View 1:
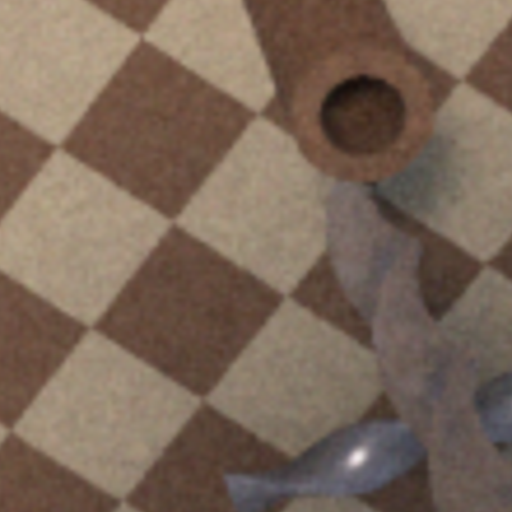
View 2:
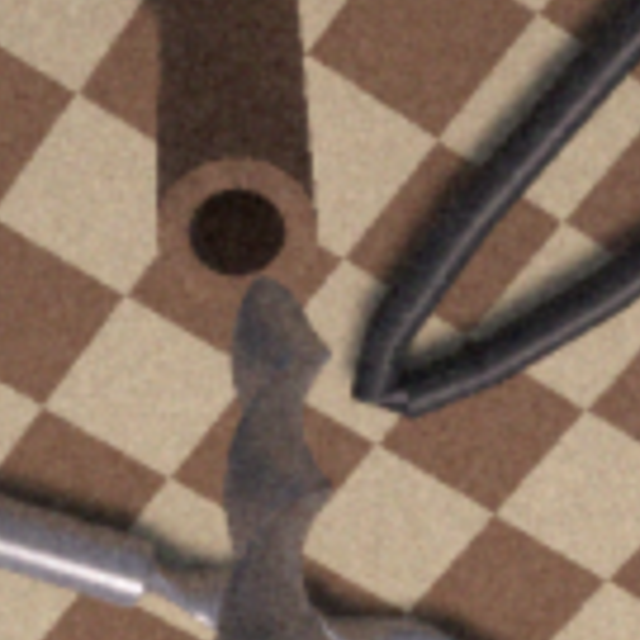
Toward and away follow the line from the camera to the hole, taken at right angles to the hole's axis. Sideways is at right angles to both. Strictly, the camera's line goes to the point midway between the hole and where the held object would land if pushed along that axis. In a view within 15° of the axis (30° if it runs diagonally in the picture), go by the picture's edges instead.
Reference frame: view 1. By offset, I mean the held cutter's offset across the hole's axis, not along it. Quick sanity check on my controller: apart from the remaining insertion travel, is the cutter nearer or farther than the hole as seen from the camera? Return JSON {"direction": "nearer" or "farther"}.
{"direction": "farther"}

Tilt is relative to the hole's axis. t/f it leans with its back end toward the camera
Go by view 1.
false

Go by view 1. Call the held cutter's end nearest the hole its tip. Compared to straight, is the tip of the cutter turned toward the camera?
Yes

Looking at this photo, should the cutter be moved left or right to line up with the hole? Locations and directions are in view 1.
It should be moved right.
